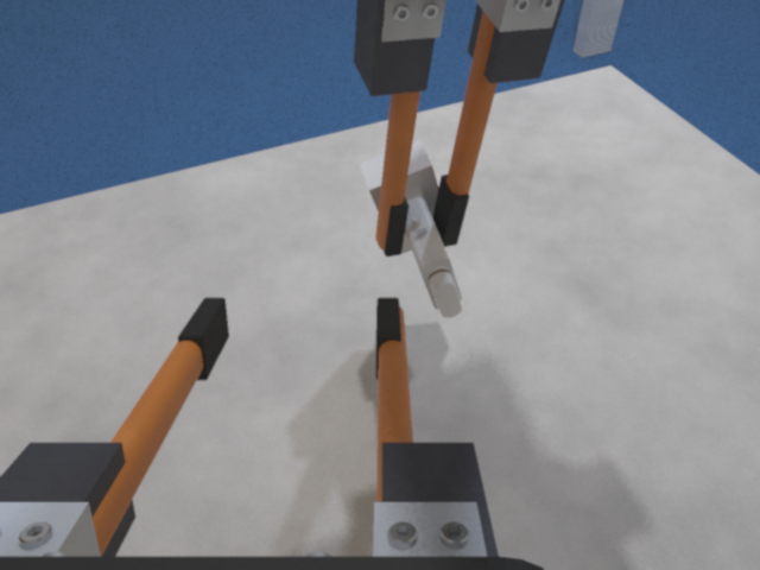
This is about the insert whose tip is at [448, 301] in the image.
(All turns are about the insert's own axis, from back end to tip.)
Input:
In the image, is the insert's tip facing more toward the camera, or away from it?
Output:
toward

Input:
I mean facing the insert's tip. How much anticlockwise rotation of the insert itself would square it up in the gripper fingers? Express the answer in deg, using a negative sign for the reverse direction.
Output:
-21

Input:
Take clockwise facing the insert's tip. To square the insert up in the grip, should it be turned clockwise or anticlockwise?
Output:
clockwise
